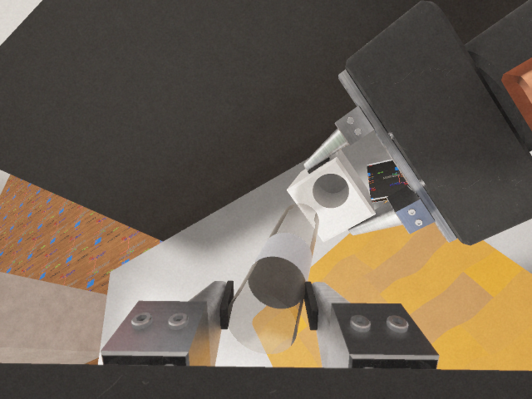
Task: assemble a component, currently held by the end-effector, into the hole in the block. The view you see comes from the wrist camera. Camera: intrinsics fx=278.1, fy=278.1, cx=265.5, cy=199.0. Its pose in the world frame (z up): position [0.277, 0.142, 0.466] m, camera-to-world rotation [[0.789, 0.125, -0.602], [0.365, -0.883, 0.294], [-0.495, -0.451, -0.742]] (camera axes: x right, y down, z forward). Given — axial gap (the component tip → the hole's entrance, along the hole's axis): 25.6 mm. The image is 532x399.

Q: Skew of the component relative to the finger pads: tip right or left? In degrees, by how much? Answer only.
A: Right, 14 degrees
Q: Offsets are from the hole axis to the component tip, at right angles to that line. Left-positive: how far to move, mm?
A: -13 mm
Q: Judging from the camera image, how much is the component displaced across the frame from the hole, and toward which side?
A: 13 mm toward the left
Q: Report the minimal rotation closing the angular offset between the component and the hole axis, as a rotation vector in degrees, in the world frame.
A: [-1, -1, 0]
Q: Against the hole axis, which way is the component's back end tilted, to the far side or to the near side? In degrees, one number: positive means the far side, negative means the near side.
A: 1
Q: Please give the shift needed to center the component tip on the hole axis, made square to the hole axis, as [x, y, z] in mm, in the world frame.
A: [15.8, 13.9, 3.4]
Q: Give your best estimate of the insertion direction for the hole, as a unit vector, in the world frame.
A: [-0.39, 0.61, -0.69]
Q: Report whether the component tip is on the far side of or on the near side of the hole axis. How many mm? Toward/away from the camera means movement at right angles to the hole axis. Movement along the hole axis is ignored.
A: Far side, 17 mm
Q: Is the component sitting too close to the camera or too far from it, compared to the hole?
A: Too far
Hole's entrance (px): [330, 191]
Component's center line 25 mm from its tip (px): [293, 237]
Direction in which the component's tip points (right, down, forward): [0.25, -0.29, 0.92]
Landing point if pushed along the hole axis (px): [305, 208]
